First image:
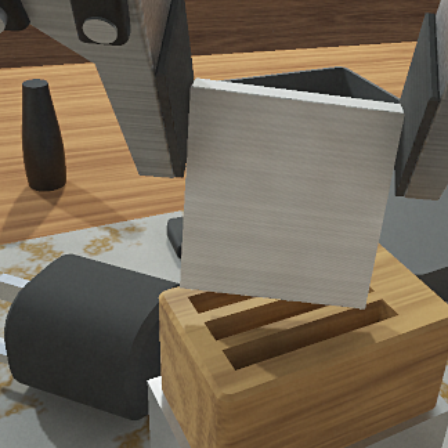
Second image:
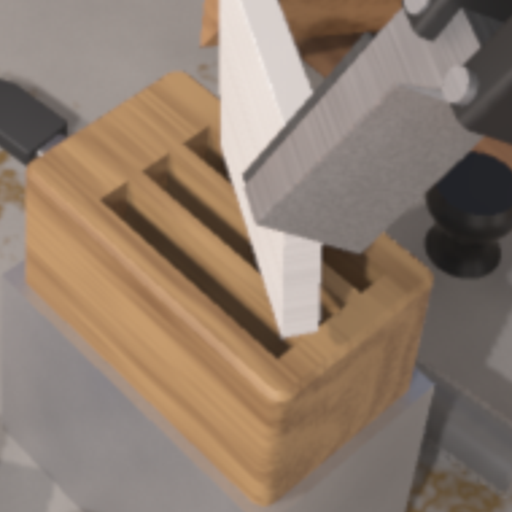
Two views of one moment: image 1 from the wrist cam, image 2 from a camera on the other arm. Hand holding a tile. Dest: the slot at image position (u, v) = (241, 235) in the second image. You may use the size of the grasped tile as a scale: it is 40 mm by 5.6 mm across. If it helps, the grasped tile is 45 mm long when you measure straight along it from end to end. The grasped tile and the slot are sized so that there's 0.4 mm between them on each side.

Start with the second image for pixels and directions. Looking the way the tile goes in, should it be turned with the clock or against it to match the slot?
Against it
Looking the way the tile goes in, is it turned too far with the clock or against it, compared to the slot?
With it
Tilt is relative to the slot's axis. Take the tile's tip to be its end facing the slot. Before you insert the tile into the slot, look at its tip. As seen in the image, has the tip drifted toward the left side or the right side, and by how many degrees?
The right side, 4.5 degrees
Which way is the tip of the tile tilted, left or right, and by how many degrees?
Right, 4.5 degrees
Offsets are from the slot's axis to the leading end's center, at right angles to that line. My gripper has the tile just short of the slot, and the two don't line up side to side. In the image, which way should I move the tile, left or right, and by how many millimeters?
Left, 4.1 mm
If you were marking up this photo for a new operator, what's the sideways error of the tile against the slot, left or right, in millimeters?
Right, 4.1 mm
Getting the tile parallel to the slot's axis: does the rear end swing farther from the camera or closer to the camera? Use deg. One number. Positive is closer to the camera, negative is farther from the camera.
0.9
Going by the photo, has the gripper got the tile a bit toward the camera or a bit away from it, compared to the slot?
A bit toward the camera, 3.5 mm.
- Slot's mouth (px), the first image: [293, 306]
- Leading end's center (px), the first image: [273, 291]
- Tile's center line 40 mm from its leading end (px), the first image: [295, 119]
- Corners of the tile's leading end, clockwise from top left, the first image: [184, 274], [363, 295], [364, 309], [179, 288]
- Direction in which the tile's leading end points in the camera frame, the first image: [-0.13, 0.89, 0.44]
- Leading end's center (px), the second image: [267, 234]
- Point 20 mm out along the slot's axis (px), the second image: [251, 153]
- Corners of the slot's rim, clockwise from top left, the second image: [141, 171], [169, 152], [347, 304], [319, 326]
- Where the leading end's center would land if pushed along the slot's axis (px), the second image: [264, 256]
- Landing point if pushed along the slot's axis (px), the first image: [271, 311]
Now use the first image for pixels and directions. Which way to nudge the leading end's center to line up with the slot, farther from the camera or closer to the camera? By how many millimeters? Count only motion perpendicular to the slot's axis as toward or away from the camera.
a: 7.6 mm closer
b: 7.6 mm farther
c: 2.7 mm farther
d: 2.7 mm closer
c
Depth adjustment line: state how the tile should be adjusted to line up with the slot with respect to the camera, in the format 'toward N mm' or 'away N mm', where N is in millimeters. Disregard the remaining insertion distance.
away 2.7 mm
